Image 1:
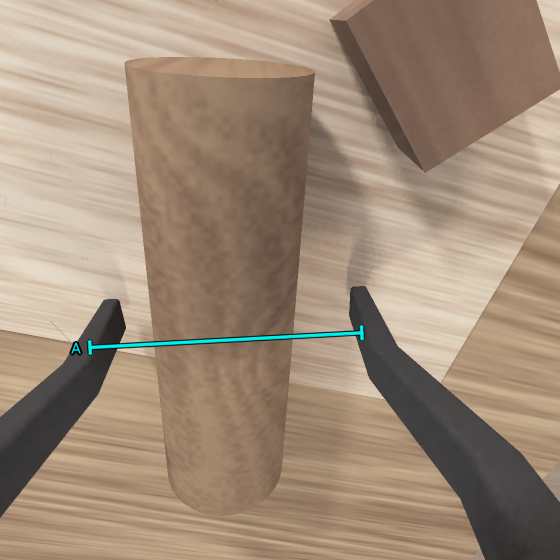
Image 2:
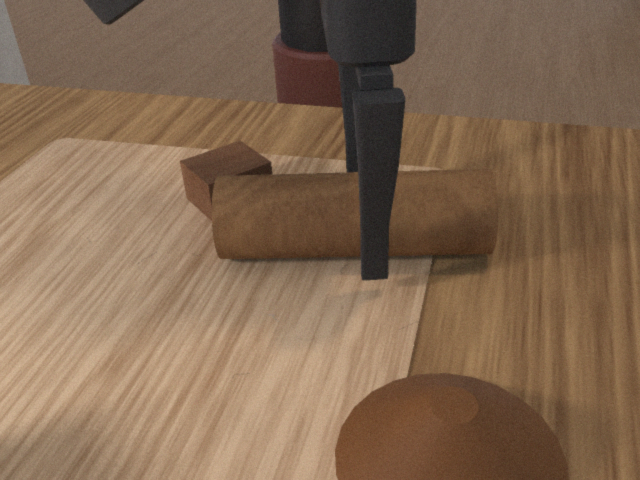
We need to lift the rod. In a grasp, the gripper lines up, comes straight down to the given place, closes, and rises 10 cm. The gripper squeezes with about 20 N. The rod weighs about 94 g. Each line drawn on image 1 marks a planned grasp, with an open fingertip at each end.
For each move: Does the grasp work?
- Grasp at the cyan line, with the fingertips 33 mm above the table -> No
